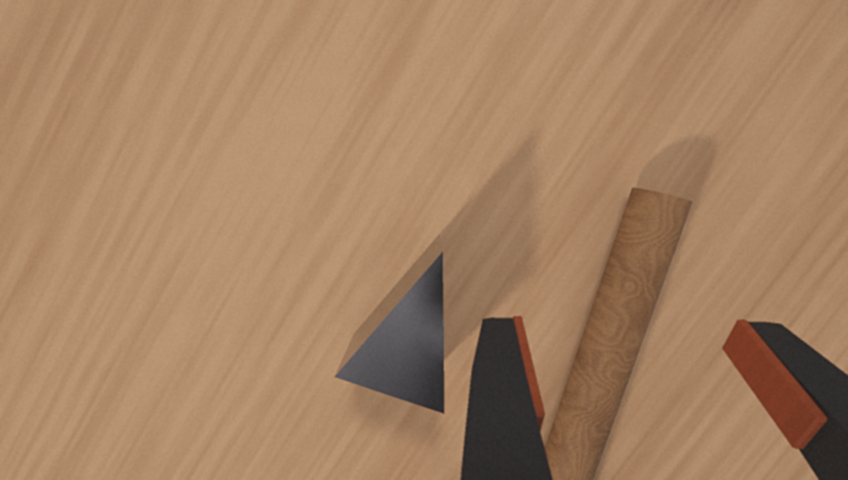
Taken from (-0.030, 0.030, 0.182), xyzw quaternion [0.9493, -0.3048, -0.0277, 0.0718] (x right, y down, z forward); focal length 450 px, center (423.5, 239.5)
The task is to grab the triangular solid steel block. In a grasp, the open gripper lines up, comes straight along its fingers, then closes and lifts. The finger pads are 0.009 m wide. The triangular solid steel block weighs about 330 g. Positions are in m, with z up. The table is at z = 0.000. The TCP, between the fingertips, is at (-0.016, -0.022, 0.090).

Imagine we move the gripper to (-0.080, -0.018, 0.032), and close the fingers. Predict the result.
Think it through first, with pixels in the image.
Open fingertips: (327, 365) and (452, 367)
Their height above the table: 0.032 m
Way in: clear.
The fingers overlap it by 0.011 m from their tips.
Width at the pads: 0.036 m
Once gripped, the pads press on it head-on.
Weight: about 330 g
Center of mass: (409, 327)
The pads can hold that.
Answer: It's held firmly, and lifts cleanly.
